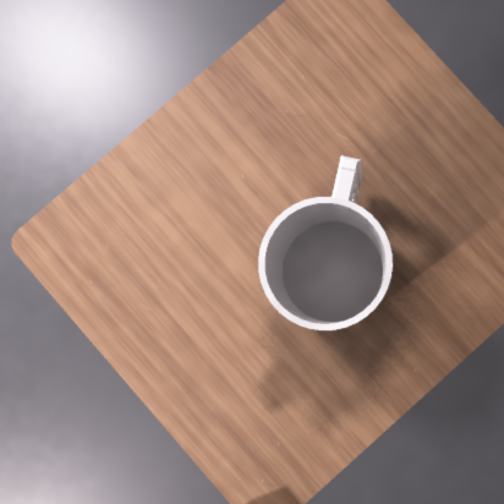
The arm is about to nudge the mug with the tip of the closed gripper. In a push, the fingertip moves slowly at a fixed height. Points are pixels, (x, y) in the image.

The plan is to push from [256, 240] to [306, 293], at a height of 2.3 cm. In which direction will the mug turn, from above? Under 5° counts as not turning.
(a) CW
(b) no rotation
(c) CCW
c
